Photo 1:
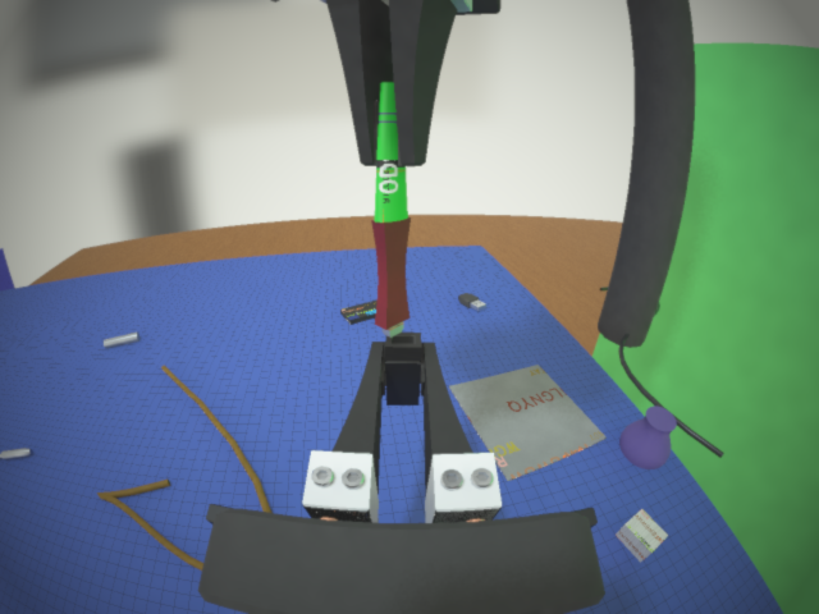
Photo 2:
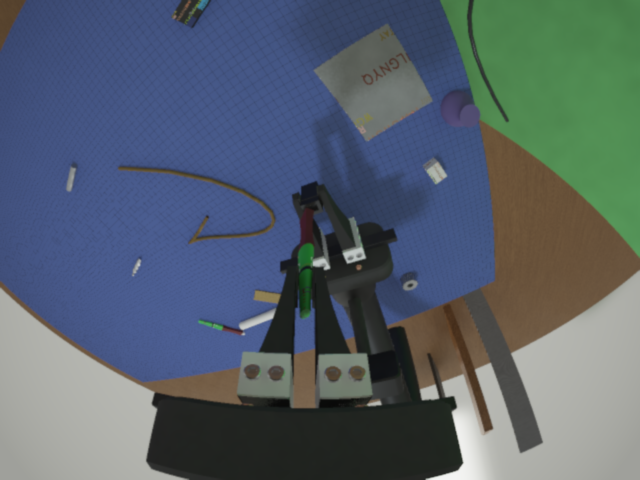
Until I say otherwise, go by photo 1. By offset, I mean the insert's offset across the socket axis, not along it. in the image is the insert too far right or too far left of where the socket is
too far left

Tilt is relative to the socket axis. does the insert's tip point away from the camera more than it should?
no

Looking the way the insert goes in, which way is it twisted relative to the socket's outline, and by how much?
Counterclockwise, 47°

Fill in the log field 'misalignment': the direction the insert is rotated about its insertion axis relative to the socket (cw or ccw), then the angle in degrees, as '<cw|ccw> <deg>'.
ccw 47

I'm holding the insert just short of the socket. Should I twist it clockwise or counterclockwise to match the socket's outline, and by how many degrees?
Clockwise, 47 degrees.

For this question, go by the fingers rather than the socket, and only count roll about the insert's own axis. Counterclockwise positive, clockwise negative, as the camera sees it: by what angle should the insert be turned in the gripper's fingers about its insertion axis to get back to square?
20°
